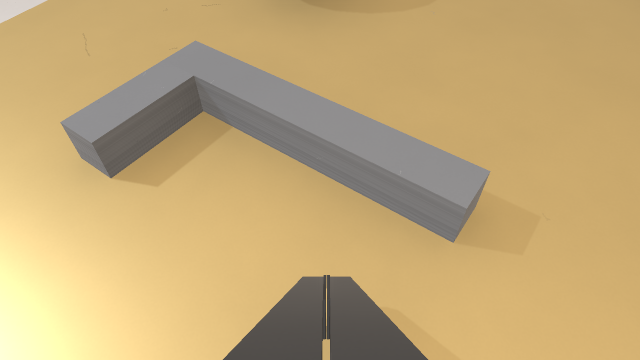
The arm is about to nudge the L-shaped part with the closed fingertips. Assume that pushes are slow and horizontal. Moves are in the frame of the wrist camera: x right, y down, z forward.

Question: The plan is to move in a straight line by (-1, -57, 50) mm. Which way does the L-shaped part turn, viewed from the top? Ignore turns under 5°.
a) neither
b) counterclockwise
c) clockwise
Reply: b

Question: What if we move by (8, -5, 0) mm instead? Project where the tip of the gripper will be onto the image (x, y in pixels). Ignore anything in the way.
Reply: (355, 276)
